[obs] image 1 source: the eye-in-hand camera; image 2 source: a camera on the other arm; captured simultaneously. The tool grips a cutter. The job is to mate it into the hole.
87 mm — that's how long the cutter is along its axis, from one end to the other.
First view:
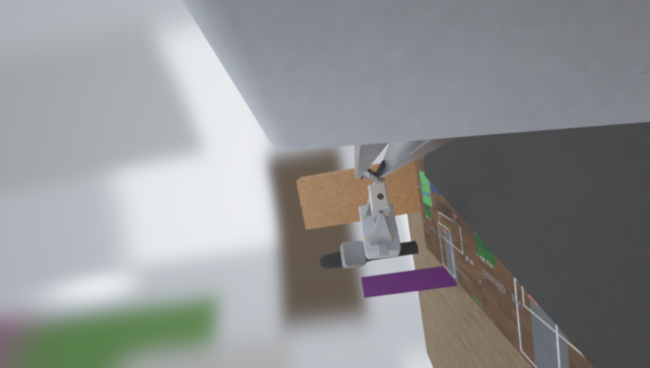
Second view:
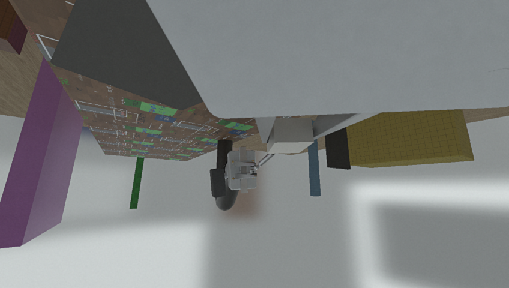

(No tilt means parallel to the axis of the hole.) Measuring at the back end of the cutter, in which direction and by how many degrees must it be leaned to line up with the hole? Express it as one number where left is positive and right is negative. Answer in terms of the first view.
-6°
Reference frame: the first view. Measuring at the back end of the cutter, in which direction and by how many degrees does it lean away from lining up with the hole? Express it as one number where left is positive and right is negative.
+6°
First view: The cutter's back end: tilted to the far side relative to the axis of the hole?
no
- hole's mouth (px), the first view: (380, 196)
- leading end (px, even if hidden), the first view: (381, 180)
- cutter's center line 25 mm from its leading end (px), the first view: (378, 178)
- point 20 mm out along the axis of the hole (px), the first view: (381, 190)
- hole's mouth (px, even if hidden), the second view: (280, 141)
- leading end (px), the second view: (272, 152)
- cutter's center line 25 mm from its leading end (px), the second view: (264, 160)
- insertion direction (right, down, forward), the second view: [0.08, -0.26, -0.96]
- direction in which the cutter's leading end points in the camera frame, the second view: [0.36, -0.43, -0.83]
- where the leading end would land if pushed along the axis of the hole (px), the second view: (281, 141)
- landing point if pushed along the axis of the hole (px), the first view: (380, 195)
